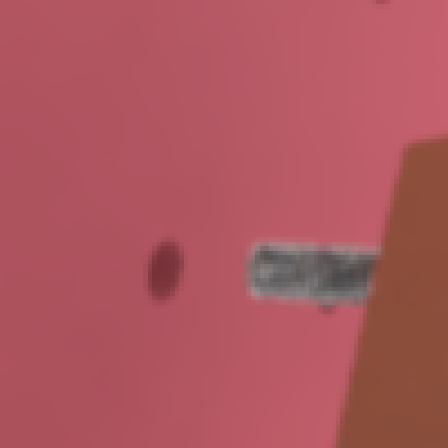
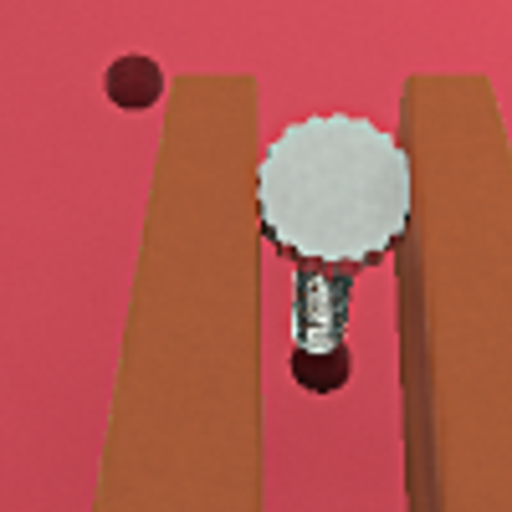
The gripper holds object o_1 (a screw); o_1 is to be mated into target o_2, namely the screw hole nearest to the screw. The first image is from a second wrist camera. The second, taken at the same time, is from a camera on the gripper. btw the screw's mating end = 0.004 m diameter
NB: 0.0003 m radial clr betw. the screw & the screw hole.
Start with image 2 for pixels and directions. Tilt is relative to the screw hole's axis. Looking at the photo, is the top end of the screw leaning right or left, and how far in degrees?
Left, 2°
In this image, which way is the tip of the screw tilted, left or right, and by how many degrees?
Right, 2 degrees
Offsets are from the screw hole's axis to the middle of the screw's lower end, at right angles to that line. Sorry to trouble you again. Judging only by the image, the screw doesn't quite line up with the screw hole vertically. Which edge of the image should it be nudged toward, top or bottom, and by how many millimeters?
Bottom, 1 mm
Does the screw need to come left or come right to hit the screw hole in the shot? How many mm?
Right, 1 mm
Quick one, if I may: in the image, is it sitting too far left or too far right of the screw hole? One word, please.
left
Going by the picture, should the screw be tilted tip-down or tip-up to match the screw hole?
tip-up
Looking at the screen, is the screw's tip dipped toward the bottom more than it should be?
Yes
